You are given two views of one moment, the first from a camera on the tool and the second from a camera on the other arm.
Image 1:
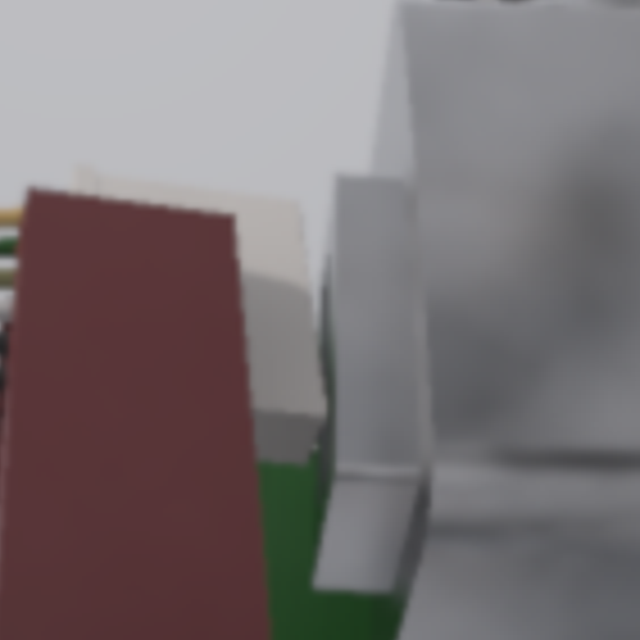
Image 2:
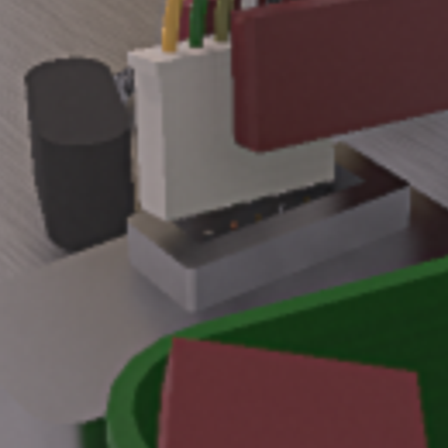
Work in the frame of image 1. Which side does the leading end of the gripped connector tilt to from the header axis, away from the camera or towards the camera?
away
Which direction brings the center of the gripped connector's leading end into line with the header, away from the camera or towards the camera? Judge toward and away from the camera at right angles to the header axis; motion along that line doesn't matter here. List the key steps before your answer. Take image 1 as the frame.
Image 1: leading end at [304, 325], header at [325, 370]
Image 2: leading end at [239, 195], header at [270, 201]
Let g be the gap along the axis, d the offset away from image 1's camera, and s the offset downward in image 1
s ≈ -4.0 mm
In image 1 it looks 2.3 mm out along the axis: 1.0 g + 0.07 d = 2.3
In image 2 it looks 1.0 mm out along the axis: 0.86 g - 0.5 d - 0.08 s = 1.0
Solving: g = 2.1 mm, d = 2.3 mm
Final answer: towards
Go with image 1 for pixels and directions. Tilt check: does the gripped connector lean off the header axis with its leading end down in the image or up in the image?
down
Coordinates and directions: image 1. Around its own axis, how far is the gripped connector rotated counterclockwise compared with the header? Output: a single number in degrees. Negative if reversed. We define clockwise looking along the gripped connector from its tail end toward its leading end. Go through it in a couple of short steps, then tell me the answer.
Across its leading end, its midline runs from [295, 350] to [313, 300]
Matched to the header, that would run from [295, 350] to [313, 300]
So it's rolled about 0°
Final answer: 0
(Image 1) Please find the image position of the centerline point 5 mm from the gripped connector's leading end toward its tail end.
[252, 320]
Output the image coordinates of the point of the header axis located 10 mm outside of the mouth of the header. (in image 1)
[215, 362]
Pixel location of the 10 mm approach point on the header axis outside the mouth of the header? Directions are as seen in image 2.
[269, 139]
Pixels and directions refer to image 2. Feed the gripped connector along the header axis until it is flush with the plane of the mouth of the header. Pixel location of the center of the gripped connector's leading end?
[239, 208]
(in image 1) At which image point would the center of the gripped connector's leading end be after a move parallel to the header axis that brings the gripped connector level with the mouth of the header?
[327, 327]
